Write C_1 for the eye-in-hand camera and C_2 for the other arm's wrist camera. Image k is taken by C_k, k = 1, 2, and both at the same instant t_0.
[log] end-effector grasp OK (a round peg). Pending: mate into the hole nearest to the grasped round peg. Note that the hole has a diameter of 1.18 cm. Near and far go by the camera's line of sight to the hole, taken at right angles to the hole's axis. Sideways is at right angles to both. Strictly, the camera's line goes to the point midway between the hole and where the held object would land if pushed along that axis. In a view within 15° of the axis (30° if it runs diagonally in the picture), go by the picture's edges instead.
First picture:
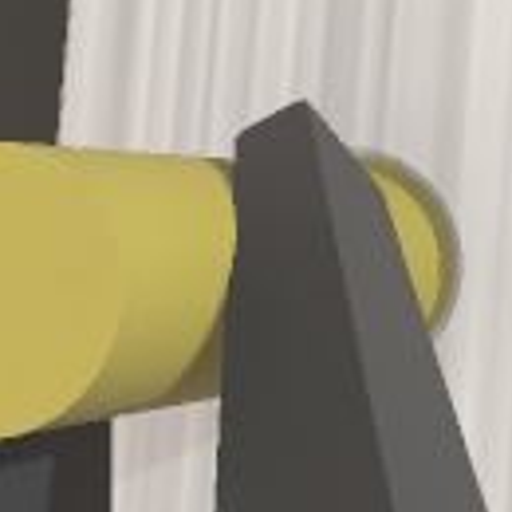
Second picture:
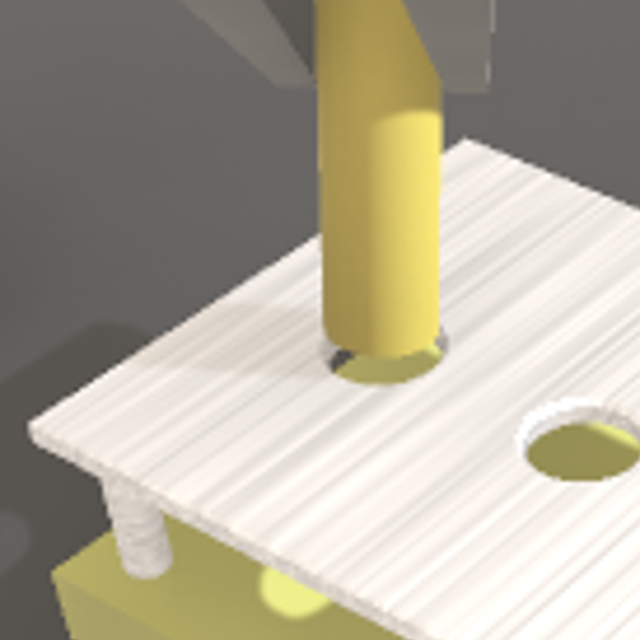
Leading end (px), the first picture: (343, 269)
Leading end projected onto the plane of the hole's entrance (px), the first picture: (355, 263)
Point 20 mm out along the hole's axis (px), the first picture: (239, 321)
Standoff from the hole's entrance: 2.3 mm
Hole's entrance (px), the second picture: (384, 346)
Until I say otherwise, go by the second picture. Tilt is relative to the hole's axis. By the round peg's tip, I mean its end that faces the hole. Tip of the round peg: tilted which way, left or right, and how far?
6.2° to the left
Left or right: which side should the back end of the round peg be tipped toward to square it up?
Left
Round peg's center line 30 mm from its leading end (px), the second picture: (378, 38)
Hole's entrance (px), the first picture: (354, 261)
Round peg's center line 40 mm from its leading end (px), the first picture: (91, 283)
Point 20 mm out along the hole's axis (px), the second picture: (360, 172)
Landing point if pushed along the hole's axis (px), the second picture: (383, 347)
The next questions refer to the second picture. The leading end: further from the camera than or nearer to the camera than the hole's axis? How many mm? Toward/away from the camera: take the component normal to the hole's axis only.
Nearer, 0.1 mm
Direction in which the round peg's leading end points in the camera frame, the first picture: [0.24, 0.23, 0.94]
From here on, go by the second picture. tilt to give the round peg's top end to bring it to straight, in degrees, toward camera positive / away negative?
+5.2°
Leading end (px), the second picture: (381, 328)
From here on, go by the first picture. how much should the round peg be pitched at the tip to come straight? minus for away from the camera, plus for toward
+4.9°
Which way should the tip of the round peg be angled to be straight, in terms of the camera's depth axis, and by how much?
Toward the camera, 4.9°
